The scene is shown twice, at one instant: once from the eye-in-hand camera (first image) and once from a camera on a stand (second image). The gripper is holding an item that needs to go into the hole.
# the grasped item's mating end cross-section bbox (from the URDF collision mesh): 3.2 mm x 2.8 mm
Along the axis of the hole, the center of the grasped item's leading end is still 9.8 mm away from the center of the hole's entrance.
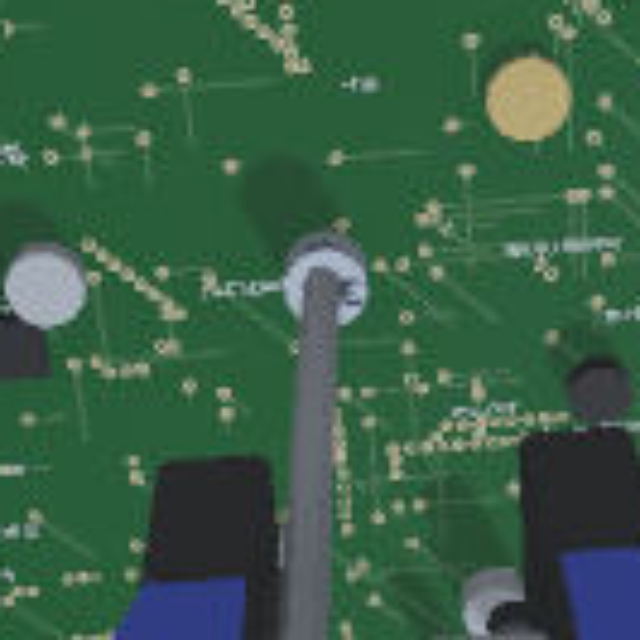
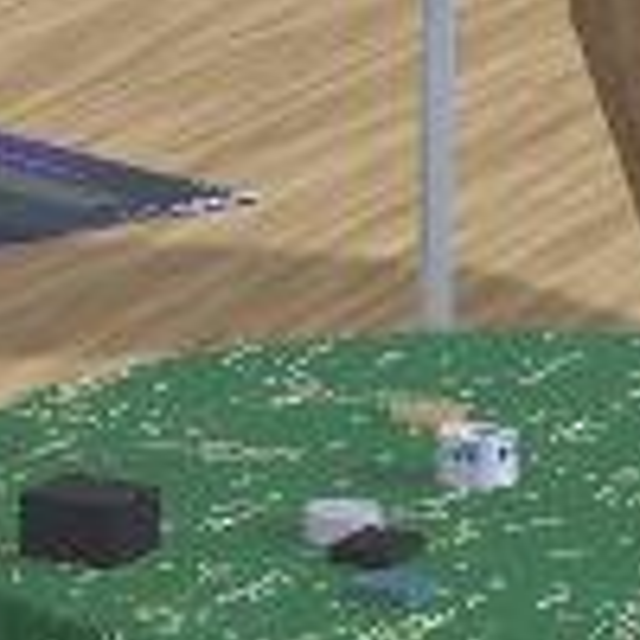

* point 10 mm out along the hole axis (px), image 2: (479, 334)
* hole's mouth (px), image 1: (326, 289)
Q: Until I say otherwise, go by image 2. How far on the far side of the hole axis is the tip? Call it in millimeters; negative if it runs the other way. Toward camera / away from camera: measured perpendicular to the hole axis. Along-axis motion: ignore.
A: 2.1
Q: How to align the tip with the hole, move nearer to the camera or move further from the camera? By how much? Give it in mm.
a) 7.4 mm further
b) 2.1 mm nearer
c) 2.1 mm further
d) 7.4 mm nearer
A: b
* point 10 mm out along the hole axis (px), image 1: (327, 334)
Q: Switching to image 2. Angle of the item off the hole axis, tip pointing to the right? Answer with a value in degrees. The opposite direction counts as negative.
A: 1
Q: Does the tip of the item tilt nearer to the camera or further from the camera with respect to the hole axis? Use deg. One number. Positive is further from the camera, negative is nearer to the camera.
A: 1
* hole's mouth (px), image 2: (476, 431)
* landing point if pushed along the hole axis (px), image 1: (321, 238)
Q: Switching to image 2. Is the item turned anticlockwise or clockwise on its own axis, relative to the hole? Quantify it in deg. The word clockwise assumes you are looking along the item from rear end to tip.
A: Hard to tell from this view: somewhere between 20° clockwise and 15° anticlockwise. A closer look or another angle would help.
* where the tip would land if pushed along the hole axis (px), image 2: (431, 425)
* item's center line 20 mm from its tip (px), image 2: (436, 133)
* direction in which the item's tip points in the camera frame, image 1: [-0.01, -0.54, 0.84]
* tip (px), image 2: (433, 329)
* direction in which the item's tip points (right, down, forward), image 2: [-0.06, 0.95, 0.30]
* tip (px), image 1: (321, 280)
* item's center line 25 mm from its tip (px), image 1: (314, 408)
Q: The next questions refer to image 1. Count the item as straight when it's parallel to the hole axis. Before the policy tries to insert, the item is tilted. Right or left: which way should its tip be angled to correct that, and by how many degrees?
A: Left, 2 degrees
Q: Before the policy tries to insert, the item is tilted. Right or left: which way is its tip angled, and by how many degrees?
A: Right, 2 degrees
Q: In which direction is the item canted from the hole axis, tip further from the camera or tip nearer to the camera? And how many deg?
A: 0°
